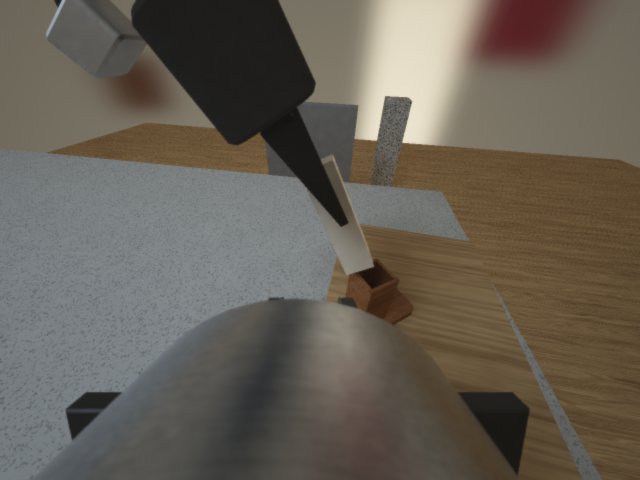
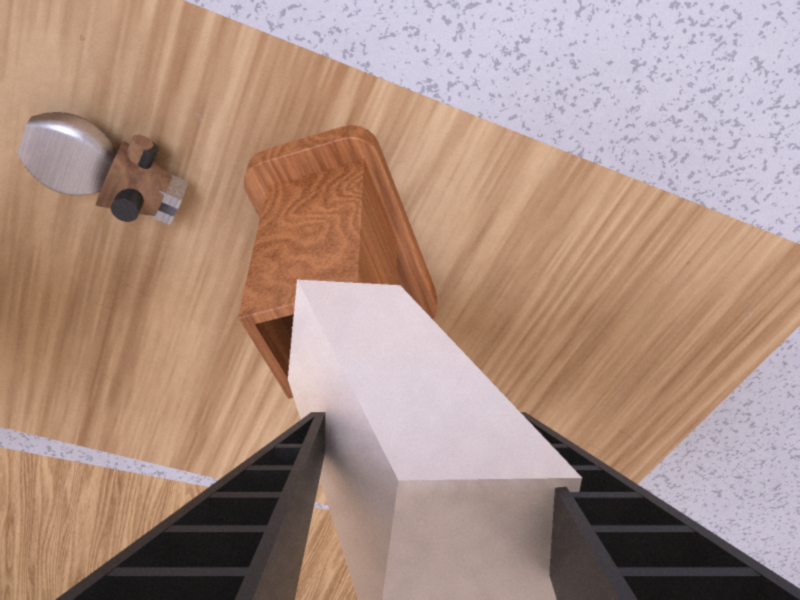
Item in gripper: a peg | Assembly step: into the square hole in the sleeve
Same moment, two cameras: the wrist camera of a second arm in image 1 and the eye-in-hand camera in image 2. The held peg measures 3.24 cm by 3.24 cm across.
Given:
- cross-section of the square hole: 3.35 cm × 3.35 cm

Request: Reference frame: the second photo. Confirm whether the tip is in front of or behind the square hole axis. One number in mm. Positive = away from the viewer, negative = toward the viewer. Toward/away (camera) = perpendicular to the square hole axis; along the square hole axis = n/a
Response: -19.6

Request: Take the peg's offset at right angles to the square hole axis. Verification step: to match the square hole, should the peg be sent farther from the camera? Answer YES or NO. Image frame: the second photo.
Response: YES

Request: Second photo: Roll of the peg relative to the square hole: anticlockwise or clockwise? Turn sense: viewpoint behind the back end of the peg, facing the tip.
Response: Clockwise

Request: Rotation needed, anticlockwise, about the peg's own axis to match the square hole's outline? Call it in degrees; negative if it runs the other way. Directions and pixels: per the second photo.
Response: 28

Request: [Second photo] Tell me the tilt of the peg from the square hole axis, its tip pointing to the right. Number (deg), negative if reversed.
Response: -11

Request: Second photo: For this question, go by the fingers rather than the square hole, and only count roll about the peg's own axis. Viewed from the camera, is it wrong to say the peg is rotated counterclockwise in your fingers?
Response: Yes

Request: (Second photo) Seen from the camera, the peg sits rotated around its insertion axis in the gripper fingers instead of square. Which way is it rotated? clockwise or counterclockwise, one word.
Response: clockwise

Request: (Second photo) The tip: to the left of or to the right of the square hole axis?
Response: Right

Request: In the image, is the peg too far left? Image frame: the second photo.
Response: No

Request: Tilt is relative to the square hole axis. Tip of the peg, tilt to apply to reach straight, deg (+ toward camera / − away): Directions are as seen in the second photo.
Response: 25°

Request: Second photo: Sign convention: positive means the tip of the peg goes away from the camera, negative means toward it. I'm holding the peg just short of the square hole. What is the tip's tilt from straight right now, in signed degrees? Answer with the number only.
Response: 25
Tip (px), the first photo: (358, 262)
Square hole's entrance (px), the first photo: (374, 274)
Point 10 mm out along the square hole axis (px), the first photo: (375, 268)
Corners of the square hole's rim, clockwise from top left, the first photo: (354, 269), (376, 261), (394, 279), (371, 289)
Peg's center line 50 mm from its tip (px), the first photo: (343, 227)
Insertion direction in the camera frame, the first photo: [-0.03, 0.77, 0.63]
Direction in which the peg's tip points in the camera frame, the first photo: [0.40, 0.81, 0.44]
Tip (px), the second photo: (344, 332)
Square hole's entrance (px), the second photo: (320, 347)
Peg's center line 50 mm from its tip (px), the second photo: (380, 395)
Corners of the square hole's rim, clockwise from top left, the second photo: (254, 324), (349, 299), (383, 369), (294, 389)
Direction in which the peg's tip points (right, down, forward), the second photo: [-0.25, -0.28, 0.93]
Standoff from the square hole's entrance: 12.7 mm
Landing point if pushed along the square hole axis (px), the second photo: (345, 305)
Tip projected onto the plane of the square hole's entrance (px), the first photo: (357, 270)
